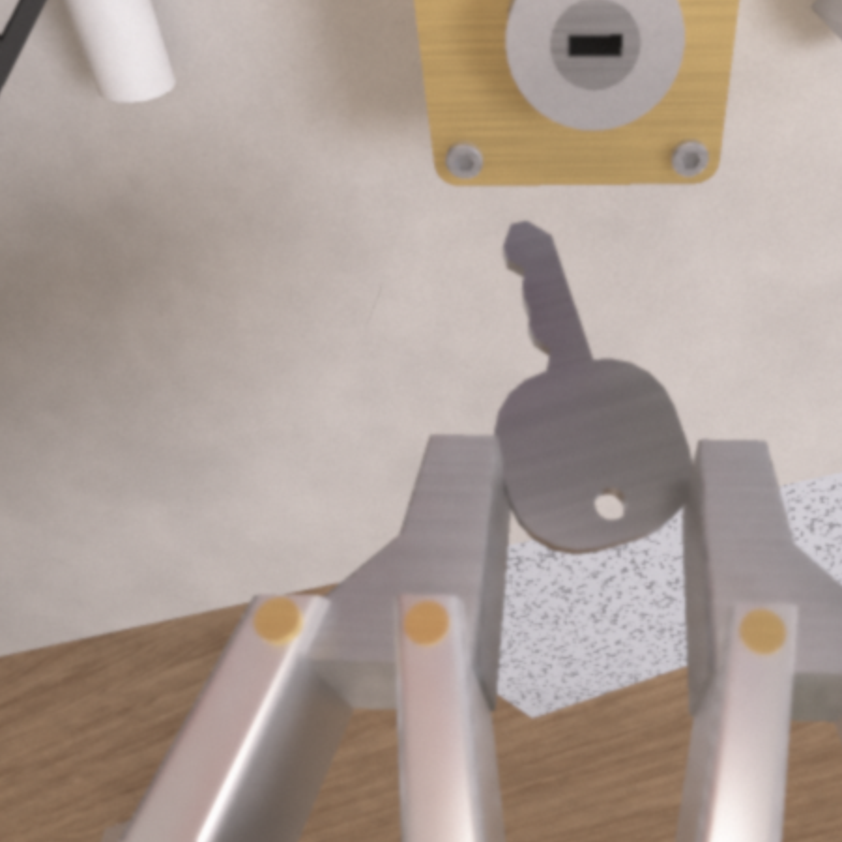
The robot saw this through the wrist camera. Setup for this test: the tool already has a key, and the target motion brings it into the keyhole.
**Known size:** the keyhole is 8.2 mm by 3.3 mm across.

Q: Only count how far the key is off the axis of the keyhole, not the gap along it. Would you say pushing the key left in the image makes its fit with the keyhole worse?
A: Yes
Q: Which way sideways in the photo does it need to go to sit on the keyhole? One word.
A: right
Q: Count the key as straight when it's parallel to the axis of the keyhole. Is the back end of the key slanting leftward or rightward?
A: It slants rightward.
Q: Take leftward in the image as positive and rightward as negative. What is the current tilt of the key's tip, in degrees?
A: 16°
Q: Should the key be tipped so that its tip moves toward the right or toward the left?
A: Its tip should move toward the right.
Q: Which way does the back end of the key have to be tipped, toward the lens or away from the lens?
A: Toward the lens
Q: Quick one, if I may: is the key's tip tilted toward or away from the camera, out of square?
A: Toward
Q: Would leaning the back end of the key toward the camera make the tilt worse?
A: No
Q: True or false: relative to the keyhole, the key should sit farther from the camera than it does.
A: False
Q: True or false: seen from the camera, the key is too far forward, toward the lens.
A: False
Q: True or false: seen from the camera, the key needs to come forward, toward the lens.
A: True
